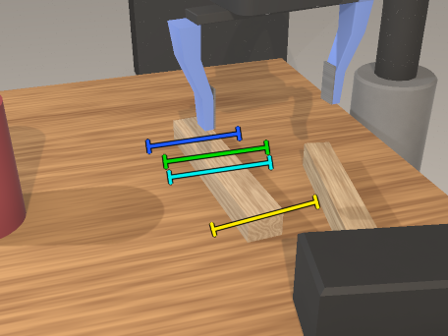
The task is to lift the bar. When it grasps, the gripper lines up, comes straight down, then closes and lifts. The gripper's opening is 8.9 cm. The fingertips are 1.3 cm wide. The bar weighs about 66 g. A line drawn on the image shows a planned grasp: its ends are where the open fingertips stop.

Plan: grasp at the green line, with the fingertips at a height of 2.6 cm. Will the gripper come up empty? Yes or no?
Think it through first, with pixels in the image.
Open fingertips: (165, 161) and (266, 147)
Way in: clear.
Between the pads: nothing. They close 0.4 cm short of it.
Answer: Yes
